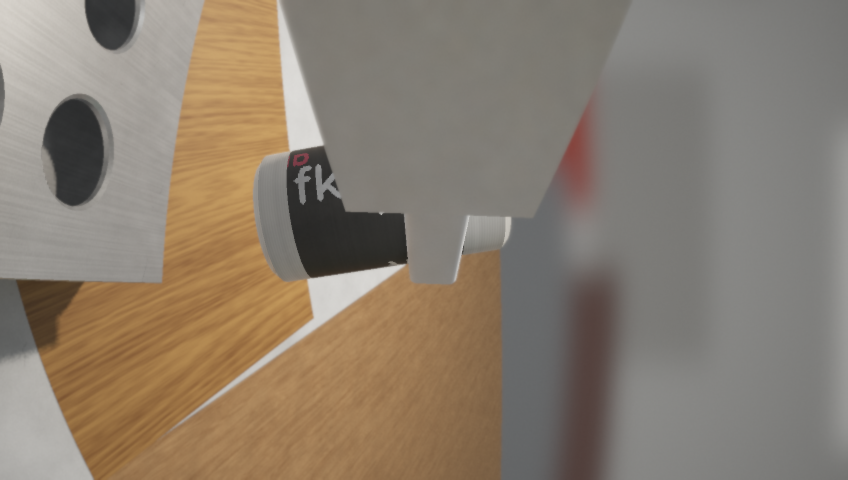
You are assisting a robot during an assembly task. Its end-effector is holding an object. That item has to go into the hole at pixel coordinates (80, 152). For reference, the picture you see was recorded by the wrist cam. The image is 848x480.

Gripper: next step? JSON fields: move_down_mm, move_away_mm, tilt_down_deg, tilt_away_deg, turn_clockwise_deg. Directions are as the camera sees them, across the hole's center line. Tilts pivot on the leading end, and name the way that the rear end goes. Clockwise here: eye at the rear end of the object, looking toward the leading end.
{"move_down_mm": -21.7, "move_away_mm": 11.8, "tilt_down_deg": 11, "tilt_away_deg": -4, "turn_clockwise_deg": 0}
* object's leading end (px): (271, 219)
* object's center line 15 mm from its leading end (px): (323, 211)
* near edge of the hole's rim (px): (44, 149)
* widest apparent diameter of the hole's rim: 109 px
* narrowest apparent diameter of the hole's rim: 67 px
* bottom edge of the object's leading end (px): (281, 274)
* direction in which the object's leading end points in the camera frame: [-0.99, 0.15, -0.04]
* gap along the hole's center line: 82.0 mm
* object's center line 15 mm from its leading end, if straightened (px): (323, 221)
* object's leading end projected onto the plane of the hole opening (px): (59, 214)
